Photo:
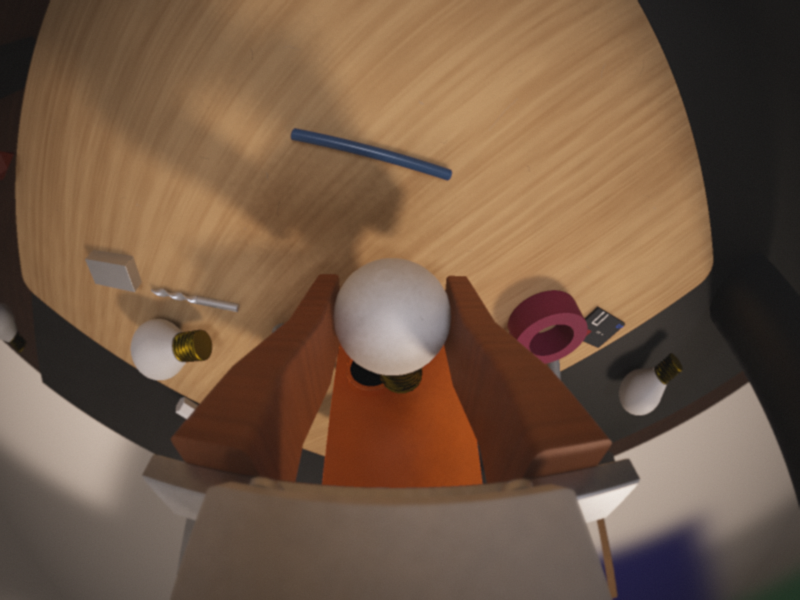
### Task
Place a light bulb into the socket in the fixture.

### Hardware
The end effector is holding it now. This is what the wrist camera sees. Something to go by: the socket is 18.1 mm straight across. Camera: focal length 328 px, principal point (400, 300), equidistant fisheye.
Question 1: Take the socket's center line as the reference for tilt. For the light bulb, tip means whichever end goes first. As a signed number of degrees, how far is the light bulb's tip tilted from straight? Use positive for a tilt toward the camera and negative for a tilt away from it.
-5°
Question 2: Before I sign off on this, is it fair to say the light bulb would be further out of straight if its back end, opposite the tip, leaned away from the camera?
No
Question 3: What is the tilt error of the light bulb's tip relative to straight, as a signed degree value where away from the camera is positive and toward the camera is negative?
+5°
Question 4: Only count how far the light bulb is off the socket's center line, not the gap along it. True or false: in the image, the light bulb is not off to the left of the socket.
True
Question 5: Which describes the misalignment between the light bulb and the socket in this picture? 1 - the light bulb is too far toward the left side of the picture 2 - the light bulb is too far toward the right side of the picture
2
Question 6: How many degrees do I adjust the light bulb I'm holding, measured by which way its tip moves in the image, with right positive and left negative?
-6°
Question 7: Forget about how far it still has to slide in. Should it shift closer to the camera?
No
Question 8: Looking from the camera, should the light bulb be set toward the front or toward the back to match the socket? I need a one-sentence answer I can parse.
It should be set toward the back.
